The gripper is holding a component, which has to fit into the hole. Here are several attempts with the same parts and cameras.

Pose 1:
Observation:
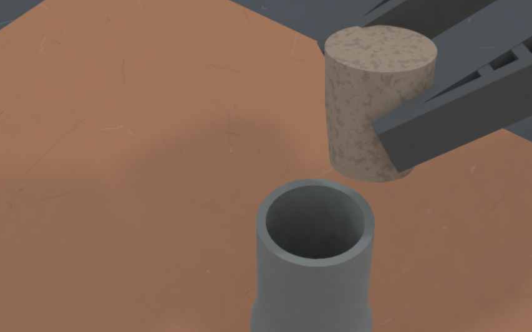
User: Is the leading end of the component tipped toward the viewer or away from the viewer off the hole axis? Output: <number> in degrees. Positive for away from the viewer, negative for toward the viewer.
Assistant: -15
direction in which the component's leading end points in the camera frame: [-0.01, 0.86, 0.52]
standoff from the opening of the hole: 19.6 mm

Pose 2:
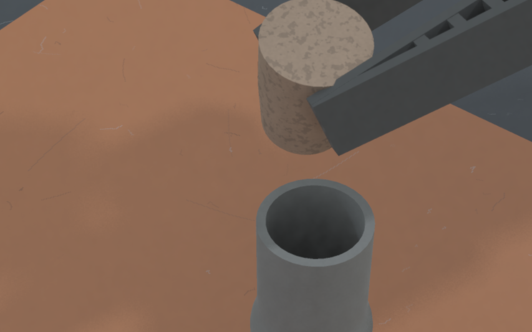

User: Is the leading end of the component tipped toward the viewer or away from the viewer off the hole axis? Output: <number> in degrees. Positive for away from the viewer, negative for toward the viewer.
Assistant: 11
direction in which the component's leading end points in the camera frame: [-0.05, 0.54, 0.84]
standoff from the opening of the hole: 26.6 mm

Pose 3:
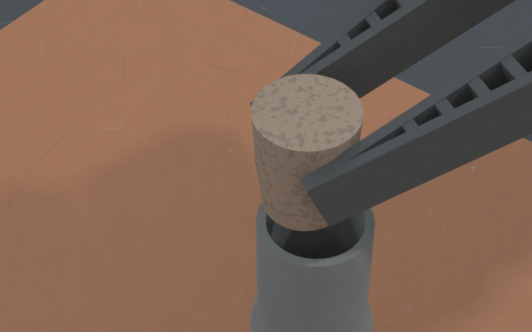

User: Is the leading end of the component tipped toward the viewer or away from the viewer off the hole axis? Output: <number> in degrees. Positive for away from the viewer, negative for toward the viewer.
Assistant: 1
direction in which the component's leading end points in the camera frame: [0.02, 0.68, 0.73]
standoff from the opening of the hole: 9.3 mm

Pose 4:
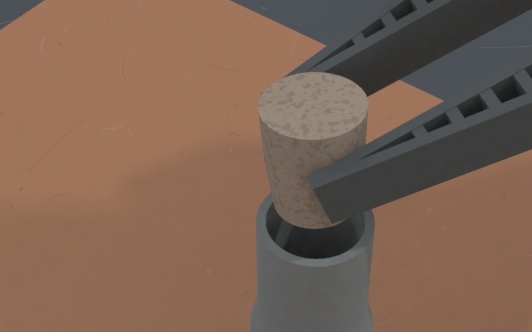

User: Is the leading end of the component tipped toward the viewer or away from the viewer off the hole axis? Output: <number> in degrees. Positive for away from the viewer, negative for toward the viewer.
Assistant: -4
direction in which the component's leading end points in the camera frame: [0.06, 0.75, 0.66]
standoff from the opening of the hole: 7.5 mm

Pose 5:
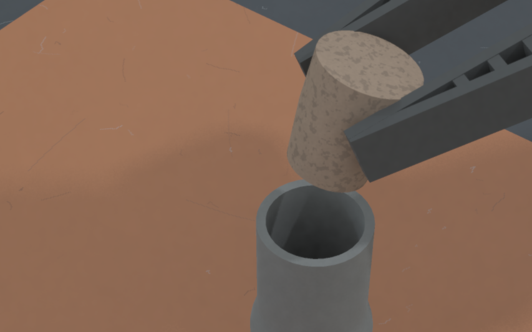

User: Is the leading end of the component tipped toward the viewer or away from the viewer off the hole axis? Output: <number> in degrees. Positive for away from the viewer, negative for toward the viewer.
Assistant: -8
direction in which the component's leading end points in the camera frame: [-0.27, 0.74, 0.61]
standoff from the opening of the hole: 20.7 mm

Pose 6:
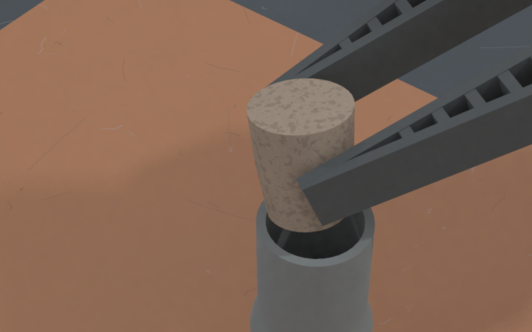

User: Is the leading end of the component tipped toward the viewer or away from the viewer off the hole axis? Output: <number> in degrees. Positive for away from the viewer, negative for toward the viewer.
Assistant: -10
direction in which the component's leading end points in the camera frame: [0.09, 0.82, 0.57]
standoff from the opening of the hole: 3.7 mm

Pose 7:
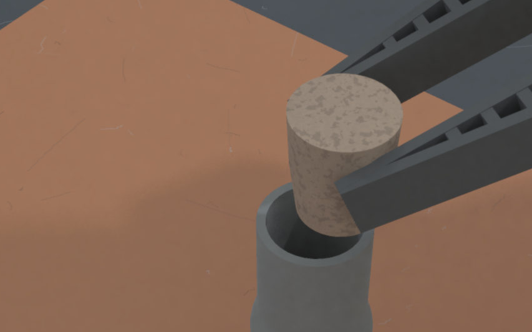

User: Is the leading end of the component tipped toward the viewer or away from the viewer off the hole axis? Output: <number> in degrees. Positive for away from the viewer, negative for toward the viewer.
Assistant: 0
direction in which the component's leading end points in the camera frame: [0.02, 0.70, 0.71]
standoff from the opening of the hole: 15.8 mm

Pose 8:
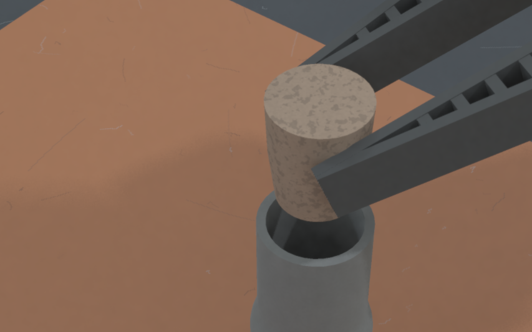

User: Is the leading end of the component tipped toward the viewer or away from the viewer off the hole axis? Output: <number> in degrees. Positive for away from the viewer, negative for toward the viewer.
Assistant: 0
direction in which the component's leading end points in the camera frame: [0.02, 0.70, 0.71]
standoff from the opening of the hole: 11.2 mm
